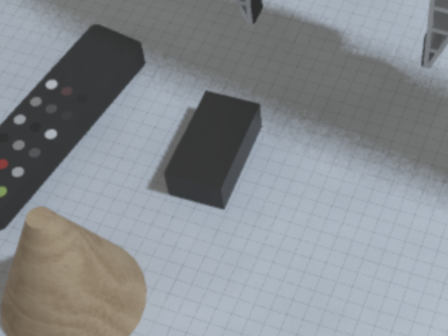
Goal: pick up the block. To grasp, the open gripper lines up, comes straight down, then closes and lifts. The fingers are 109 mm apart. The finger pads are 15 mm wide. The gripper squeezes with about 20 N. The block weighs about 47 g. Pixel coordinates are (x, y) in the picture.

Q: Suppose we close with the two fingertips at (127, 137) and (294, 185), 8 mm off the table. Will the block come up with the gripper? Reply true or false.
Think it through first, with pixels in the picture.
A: Way in: clear.
The fingers overlap it by 14 mm from their tips.
Width at the pads: 35 mm
Once gripped, the pads press on it head-on.
Weight: about 47 g
Center of mass: (214, 148), 8 mm horizontally from the middle of where it's gripped
The pads can hold that.
Answer: true
